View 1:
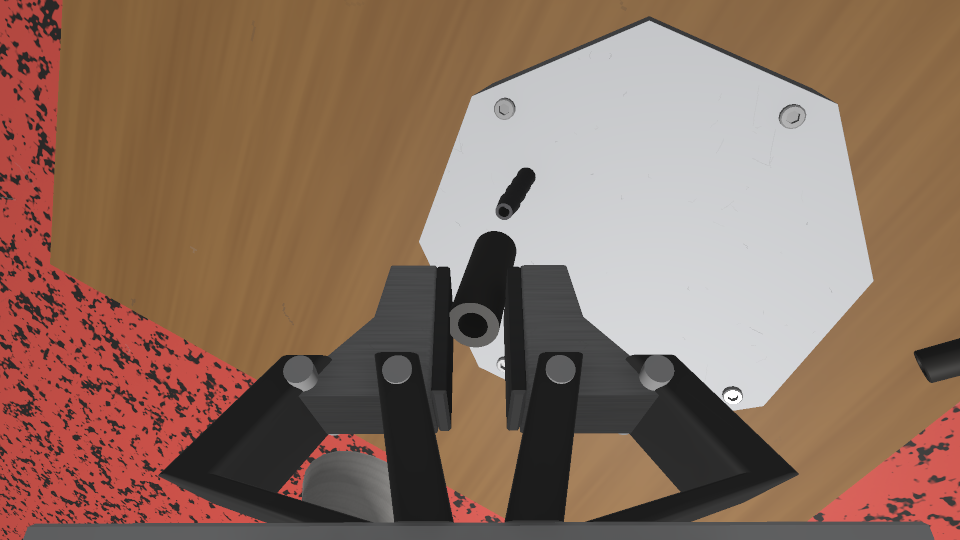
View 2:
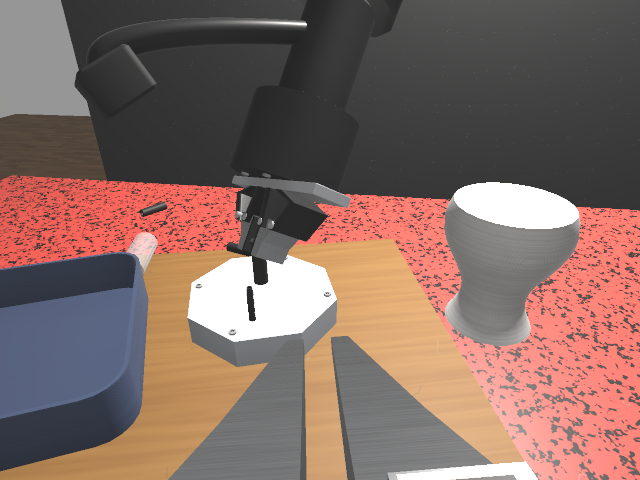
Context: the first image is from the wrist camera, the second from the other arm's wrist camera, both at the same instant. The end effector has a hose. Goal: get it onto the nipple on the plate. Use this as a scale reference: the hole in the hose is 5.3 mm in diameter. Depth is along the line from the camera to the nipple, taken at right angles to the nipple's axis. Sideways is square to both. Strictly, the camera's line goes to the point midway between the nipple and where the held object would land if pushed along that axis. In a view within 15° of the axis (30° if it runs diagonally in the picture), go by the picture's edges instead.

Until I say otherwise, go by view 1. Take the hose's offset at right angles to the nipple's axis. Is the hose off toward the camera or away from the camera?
away from the camera
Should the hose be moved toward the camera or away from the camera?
toward the camera
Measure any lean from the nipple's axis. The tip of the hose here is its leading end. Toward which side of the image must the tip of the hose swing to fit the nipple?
Right
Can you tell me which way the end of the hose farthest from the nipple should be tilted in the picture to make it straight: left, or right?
Left
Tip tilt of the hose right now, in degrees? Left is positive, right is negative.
+6°
